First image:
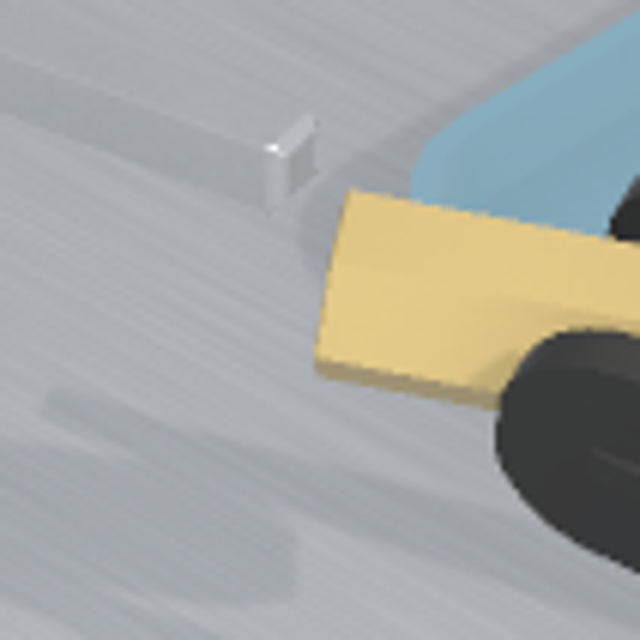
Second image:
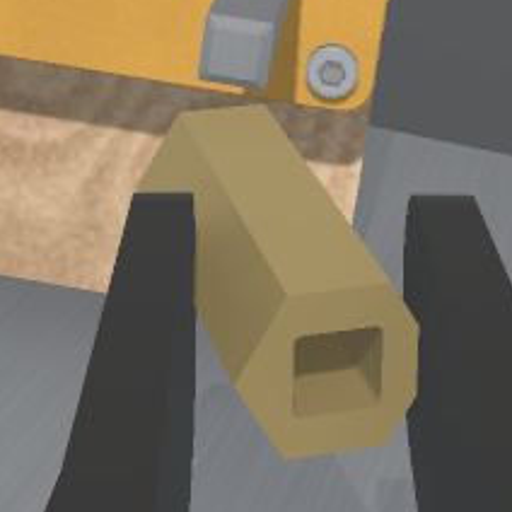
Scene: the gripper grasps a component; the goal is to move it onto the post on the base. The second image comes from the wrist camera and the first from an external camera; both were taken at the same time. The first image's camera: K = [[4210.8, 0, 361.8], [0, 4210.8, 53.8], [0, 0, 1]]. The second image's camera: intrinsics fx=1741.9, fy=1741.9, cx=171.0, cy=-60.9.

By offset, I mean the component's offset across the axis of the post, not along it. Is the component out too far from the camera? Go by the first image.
Yes
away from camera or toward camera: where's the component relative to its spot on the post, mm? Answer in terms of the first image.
away from camera, 7 mm
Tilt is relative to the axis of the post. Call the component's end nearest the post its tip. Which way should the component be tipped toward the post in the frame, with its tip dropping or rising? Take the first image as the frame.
rising
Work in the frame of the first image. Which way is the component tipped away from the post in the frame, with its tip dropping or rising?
dropping
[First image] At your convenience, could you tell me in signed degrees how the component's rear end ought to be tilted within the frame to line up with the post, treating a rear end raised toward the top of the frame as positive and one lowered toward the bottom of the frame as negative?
-10°
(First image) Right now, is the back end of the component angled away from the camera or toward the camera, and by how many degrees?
Away from the camera, 20 degrees
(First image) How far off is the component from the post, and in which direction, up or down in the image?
8 mm down
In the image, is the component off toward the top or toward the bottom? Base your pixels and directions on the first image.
Bottom
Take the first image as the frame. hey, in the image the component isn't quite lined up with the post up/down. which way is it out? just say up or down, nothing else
down
